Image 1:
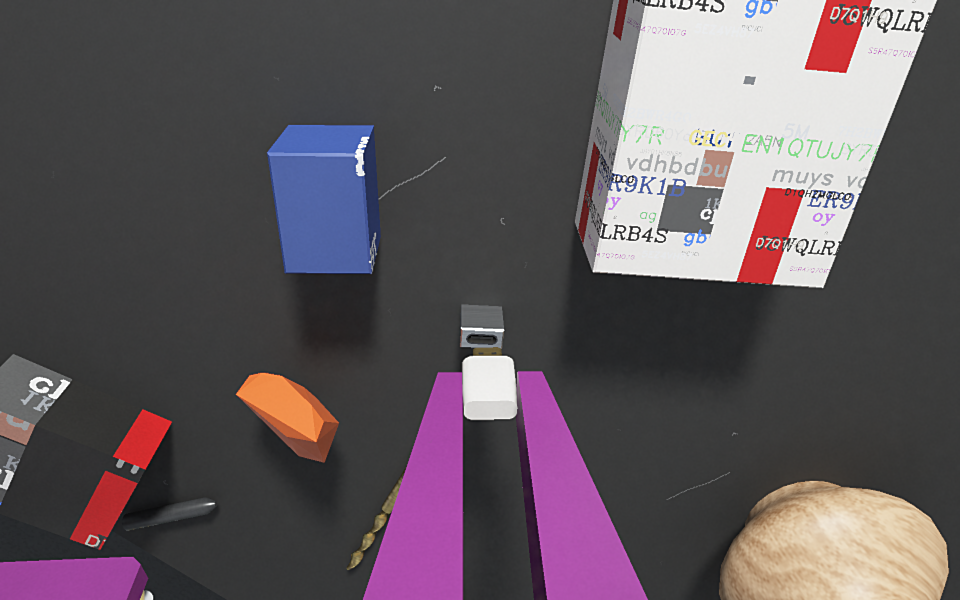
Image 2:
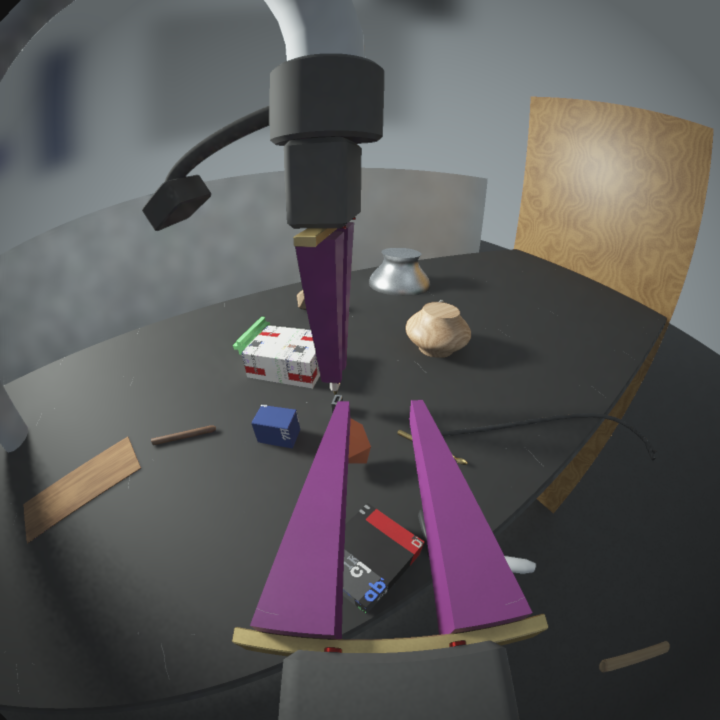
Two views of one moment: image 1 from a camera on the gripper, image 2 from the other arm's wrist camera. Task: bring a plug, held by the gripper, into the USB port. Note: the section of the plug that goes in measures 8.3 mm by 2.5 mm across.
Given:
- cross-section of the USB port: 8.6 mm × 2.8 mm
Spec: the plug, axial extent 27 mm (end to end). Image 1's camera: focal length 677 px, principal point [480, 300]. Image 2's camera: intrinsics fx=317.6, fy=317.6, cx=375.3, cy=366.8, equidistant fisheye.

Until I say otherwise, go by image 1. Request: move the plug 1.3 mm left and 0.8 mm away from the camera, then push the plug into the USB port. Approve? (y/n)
No. Roll the plug 4° clockwise, as seen from its back end. Then make that move, and guide it straight in.
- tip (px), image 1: [487, 350]
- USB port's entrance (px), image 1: [481, 339]
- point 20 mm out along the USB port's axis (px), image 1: [483, 379]
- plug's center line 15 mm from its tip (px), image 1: [488, 382]
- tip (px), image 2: [335, 392]
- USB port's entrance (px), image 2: [337, 399]
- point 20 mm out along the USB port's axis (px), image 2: [335, 381]
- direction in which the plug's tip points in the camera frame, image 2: [-0.02, 0.81, 0.58]
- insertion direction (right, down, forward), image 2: [-0.02, 0.81, 0.58]
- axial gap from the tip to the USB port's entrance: 7.1 mm
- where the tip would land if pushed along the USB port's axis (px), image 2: [336, 398]
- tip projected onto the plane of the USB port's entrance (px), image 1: [486, 336]
